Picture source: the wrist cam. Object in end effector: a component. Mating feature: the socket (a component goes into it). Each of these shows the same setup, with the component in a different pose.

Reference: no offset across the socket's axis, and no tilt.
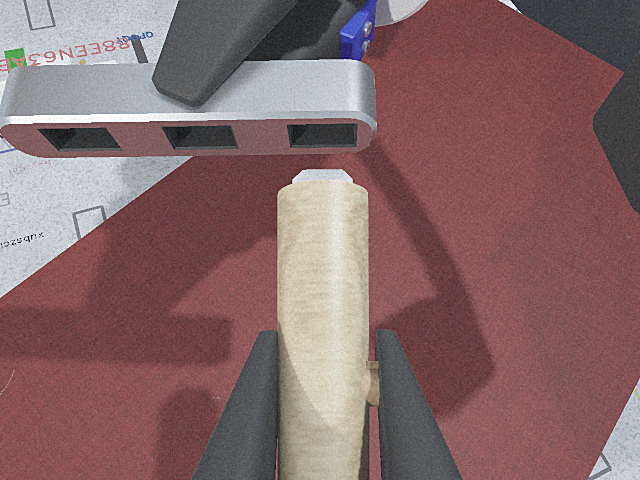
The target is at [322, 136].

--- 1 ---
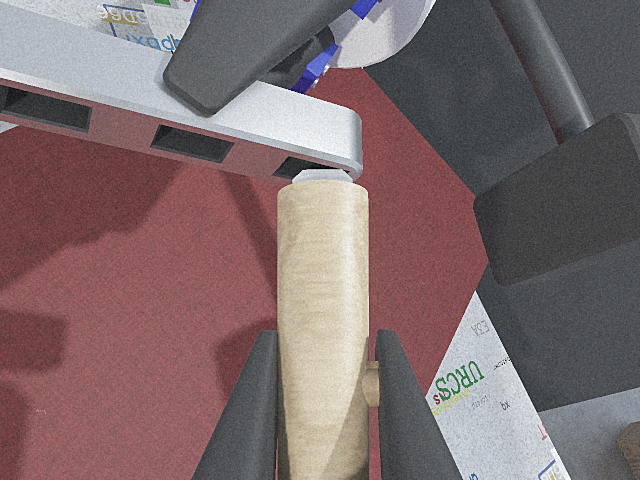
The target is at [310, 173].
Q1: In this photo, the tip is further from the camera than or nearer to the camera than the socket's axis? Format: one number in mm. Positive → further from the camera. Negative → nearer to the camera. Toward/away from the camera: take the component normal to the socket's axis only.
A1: -6.3

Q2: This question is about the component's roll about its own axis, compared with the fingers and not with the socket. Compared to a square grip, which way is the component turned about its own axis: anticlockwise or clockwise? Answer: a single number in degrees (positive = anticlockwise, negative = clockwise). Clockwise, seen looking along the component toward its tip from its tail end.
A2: 0

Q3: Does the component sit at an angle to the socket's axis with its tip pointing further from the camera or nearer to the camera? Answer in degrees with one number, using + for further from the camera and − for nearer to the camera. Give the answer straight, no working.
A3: 0

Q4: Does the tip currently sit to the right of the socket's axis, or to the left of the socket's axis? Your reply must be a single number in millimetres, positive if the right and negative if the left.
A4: 3.1
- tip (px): [322, 174]

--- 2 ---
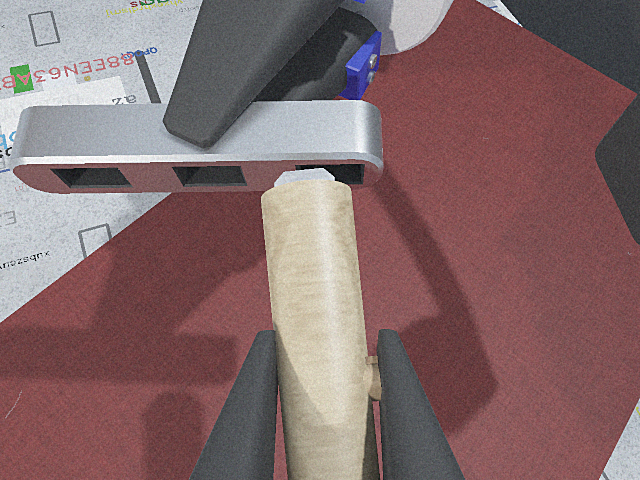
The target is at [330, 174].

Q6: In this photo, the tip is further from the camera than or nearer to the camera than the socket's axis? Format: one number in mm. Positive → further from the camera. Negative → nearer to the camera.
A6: -5.8

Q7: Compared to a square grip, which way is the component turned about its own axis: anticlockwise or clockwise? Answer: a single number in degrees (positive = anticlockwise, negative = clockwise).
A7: 0

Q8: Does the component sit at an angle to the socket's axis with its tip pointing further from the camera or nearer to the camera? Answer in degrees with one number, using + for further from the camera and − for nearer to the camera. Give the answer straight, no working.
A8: 0

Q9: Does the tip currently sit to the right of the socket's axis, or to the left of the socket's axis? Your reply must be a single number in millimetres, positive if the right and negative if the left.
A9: -6.5
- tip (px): [304, 174]

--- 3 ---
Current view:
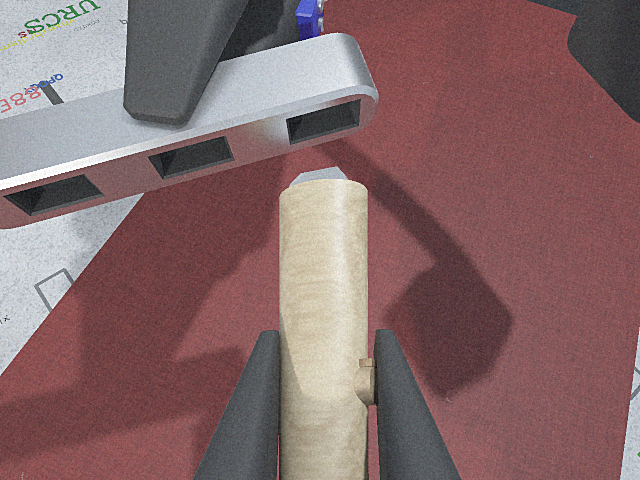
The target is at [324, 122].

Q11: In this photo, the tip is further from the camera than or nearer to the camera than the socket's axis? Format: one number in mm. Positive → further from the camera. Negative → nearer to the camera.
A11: 10.9

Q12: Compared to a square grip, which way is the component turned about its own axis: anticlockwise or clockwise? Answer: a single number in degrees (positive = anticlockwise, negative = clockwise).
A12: 20

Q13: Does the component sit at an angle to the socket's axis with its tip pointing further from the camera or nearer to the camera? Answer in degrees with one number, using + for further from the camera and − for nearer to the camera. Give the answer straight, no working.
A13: 3

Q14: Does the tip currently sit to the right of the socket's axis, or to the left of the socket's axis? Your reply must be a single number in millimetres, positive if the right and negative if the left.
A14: -4.3
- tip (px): [322, 174]

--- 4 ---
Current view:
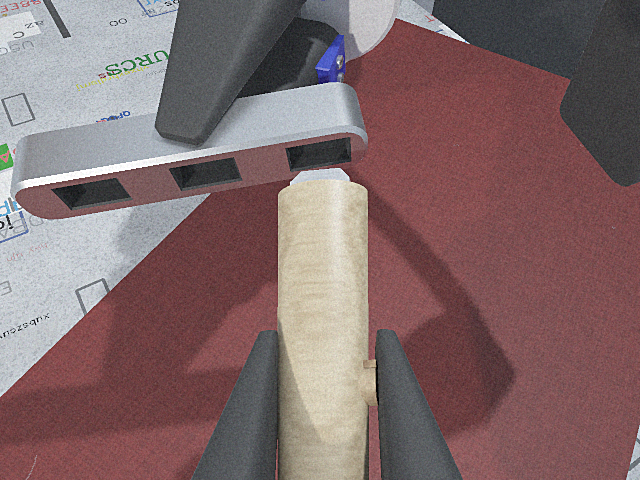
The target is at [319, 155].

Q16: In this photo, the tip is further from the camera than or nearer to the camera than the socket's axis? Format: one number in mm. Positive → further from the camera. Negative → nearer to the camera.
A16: -8.4

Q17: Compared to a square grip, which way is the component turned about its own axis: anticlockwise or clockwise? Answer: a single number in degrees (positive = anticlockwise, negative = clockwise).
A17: 9

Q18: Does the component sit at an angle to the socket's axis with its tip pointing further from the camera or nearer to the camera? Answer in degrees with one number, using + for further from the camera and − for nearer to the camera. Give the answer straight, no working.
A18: -6

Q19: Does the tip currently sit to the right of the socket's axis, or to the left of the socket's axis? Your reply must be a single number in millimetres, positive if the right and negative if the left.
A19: -0.2
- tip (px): [322, 174]

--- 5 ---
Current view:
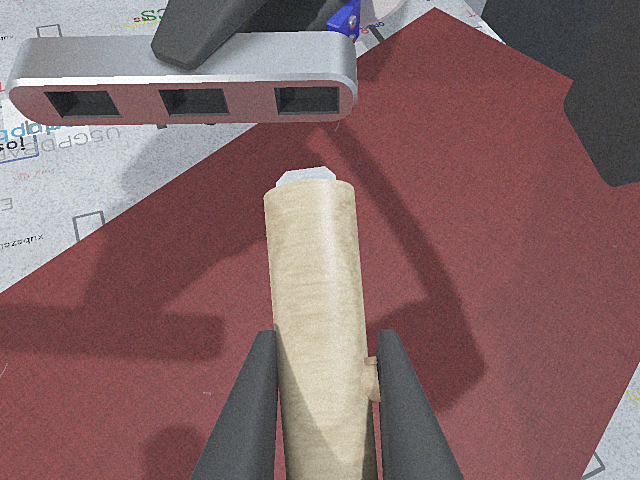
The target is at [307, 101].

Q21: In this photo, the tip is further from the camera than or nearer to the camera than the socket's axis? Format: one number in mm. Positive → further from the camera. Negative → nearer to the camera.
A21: -3.8

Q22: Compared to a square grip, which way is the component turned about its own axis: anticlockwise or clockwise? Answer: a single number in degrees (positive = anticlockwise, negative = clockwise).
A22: 6

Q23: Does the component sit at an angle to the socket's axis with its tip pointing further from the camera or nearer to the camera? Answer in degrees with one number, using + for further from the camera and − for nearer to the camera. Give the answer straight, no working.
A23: -7

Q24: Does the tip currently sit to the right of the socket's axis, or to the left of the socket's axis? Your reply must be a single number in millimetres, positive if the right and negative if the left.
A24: 0.2
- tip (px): [307, 173]

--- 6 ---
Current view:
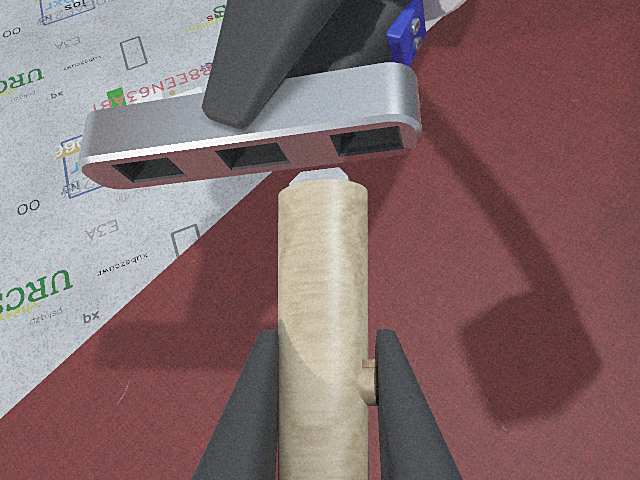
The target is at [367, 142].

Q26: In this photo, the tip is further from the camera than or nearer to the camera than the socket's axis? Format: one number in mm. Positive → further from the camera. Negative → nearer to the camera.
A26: -1.6

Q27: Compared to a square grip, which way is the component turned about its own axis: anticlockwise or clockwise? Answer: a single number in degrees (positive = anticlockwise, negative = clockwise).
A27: 13

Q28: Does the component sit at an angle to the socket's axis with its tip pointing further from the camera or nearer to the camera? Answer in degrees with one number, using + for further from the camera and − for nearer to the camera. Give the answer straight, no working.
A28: 0

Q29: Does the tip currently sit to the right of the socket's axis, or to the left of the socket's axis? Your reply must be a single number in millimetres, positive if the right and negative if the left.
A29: -11.2
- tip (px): [322, 174]

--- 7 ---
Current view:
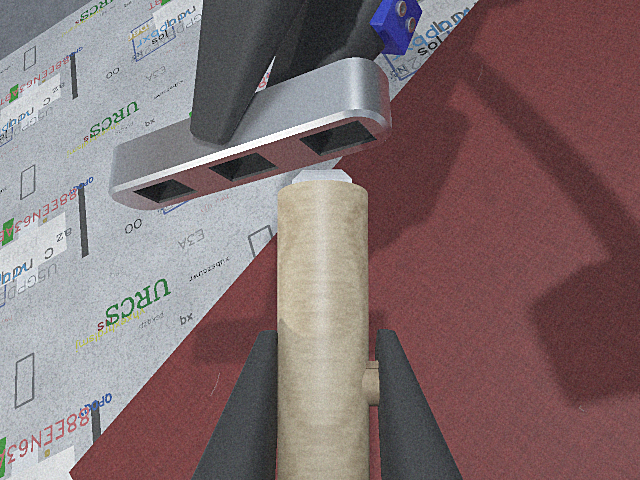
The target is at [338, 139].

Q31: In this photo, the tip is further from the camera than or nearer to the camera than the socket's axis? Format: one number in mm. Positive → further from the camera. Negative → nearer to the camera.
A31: -3.9

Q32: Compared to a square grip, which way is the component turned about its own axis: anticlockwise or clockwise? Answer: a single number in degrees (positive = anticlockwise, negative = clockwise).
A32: 0

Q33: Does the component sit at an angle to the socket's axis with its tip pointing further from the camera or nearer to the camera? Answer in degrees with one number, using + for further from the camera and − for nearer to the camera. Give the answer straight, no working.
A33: 2

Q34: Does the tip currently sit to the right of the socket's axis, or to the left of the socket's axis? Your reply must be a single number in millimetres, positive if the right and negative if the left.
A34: -4.1
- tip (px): [322, 175]
